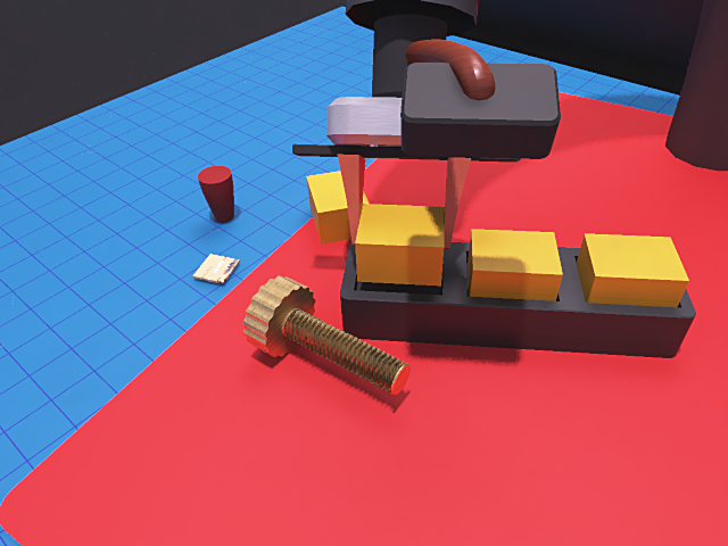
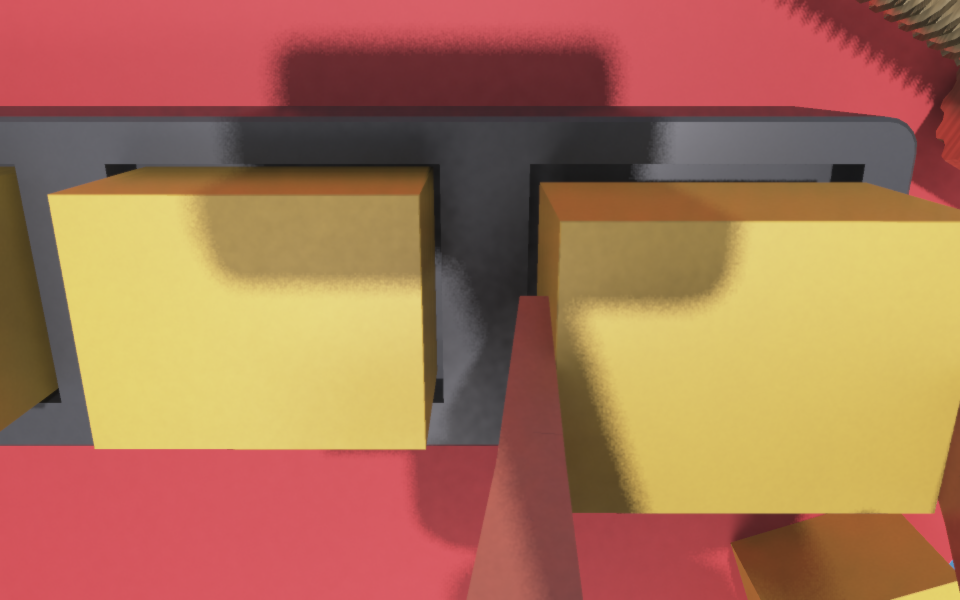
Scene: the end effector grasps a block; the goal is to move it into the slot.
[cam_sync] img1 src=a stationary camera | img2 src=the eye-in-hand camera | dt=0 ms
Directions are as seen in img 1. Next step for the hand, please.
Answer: It's lined up and straight, so push it straight in.
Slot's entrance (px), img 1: (400, 269)
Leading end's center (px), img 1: (401, 262)
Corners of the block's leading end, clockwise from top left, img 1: (364, 241), (442, 244), (441, 286), (357, 281)
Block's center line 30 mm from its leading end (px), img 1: (401, 225)
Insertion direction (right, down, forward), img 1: [0.03, 0.74, 0.67]
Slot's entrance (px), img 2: (685, 289)
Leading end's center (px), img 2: (691, 302)
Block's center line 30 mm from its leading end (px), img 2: (758, 375)
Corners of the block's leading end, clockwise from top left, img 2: (539, 182), (866, 182), (828, 410), (533, 409)
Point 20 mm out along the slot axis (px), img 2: (723, 329)
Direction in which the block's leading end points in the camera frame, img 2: [0.00, -0.31, 0.95]
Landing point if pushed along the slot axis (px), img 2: (682, 292)
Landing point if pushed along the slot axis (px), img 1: (400, 268)
